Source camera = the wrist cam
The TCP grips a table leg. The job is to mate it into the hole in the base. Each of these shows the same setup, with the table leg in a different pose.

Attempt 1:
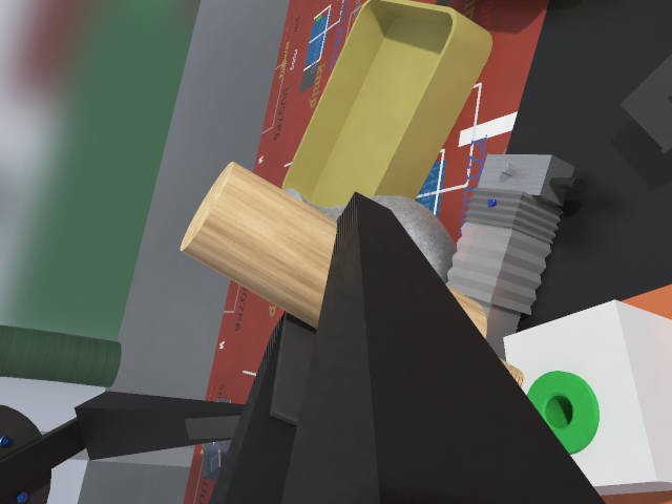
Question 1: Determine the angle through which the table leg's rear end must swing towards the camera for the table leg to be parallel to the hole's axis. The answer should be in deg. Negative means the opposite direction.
7.5
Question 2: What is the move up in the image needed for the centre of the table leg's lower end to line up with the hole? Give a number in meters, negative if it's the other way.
-0.005
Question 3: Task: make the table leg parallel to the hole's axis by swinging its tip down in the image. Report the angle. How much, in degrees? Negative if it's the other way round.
-15.1
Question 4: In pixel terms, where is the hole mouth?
[557, 411]
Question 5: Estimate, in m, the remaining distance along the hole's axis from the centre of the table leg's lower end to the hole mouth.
0.009 m

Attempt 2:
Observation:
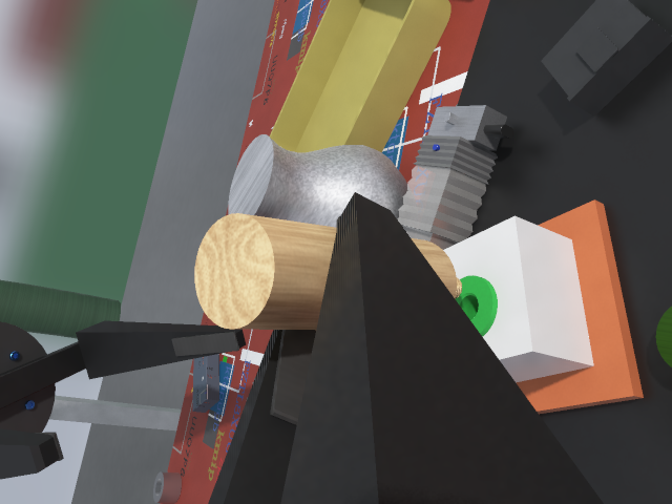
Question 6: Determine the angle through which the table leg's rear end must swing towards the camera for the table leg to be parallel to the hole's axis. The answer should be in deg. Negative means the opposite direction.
-21.5
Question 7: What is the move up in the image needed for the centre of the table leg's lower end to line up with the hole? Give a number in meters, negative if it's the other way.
-0.005
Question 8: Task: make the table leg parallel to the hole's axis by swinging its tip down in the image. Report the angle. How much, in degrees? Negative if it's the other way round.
5.8
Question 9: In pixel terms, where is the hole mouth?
[467, 307]
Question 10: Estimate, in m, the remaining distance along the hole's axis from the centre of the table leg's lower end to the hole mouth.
0.008 m

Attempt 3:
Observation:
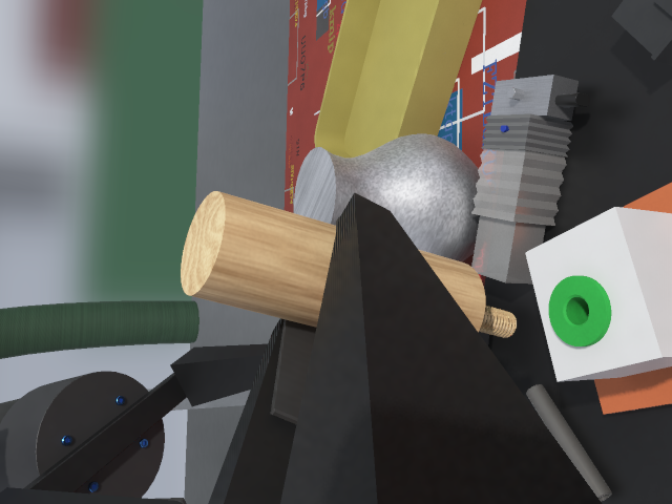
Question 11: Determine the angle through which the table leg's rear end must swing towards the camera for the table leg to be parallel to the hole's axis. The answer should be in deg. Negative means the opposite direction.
-6.6
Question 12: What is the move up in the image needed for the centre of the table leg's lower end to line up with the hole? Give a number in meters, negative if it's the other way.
0.004
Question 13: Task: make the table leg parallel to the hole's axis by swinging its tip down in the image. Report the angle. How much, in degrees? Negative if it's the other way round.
-10.8
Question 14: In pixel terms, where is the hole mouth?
[575, 310]
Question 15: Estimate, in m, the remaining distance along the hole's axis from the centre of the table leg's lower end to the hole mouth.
0.025 m
